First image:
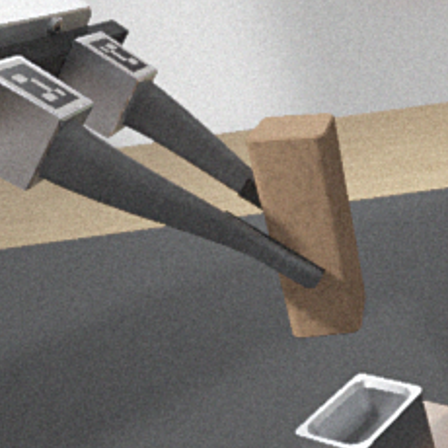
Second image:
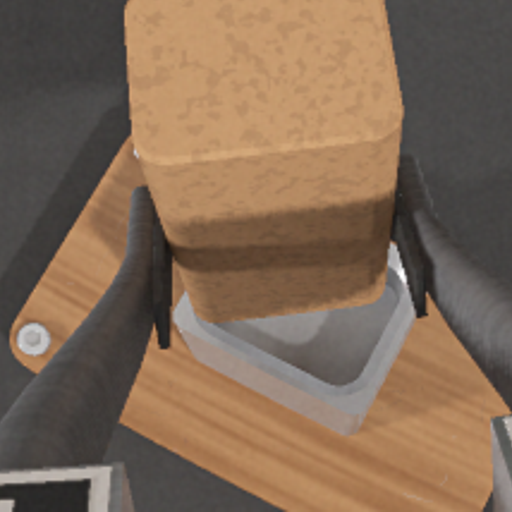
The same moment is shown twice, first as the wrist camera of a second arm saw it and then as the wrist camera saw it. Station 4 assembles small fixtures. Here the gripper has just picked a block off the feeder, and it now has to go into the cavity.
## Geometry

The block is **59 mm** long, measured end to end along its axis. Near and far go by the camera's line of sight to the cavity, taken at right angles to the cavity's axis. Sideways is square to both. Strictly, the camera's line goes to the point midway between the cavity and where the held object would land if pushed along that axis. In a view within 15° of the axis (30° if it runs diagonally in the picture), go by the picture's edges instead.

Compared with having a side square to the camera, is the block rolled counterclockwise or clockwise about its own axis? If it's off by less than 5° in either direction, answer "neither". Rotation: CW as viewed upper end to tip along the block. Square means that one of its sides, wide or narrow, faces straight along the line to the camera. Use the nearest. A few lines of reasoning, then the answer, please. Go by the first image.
Across its tip, its midline runs from [300, 318] to [362, 312]
Square to the camera, that would run from [300, 320] to [362, 309]
So it's rolled about 11° clockwise
So: Clockwise

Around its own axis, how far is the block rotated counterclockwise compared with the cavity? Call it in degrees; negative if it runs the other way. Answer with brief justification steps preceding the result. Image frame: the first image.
Across its tip, its midline runs from [300, 318] to [362, 312]
Matched to the cavity, that would run from [308, 309] to [355, 321]
So it's rolled about 35° counterclockwise
So: 35

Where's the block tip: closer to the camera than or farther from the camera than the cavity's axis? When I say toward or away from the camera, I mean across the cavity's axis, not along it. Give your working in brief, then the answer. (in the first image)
Tip at [331, 315], cavity at [360, 409]
Gap along the axis ≈ 36.6 mm
Pushed straight in, it lands at [360, 405]
Its miss has a component of 4.4 px farther from the camera
Scale that way ≈ 1.64 px/mm
Offset = 4.4 / 1.64 = 2.7 mm
So: Farther

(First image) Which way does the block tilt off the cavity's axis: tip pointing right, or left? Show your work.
Tip at [331, 315]
50 mm back along its center line: [298, 158]
If it were straight, that would be at [281, 160]
The difference has a component of 17.1 px right
At about 3.74 px/mm, that's 17.1 / 3.74 = 4.6 mm
Its upper end leans asin(4.6 / 50) = 5° that way, so its tip points left
So: Left

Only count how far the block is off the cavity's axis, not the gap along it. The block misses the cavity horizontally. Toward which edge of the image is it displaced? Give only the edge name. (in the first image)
right

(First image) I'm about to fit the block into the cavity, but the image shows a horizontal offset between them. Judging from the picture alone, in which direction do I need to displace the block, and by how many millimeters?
Left, 0.6 mm.
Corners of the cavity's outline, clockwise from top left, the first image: [307, 429], [360, 380], [410, 391], [359, 443]
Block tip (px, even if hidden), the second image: [282, 246]
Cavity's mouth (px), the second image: [304, 295]
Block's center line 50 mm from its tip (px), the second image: [264, 95]
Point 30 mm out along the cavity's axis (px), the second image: [302, 254]
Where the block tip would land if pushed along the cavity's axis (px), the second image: [287, 297]

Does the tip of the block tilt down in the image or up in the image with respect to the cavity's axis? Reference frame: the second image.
Down
